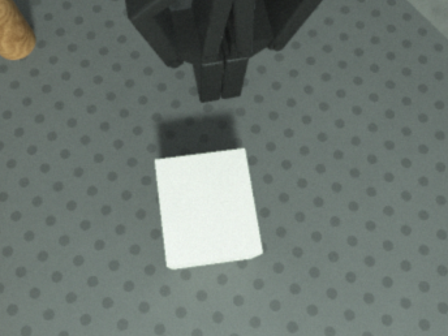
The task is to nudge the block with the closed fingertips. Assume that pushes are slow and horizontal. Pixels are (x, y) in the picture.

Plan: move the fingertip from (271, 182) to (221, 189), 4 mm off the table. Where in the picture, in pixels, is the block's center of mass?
(206, 212)

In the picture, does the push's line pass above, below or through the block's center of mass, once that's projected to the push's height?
Above it

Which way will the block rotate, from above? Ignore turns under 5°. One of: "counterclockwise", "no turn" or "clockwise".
counterclockwise
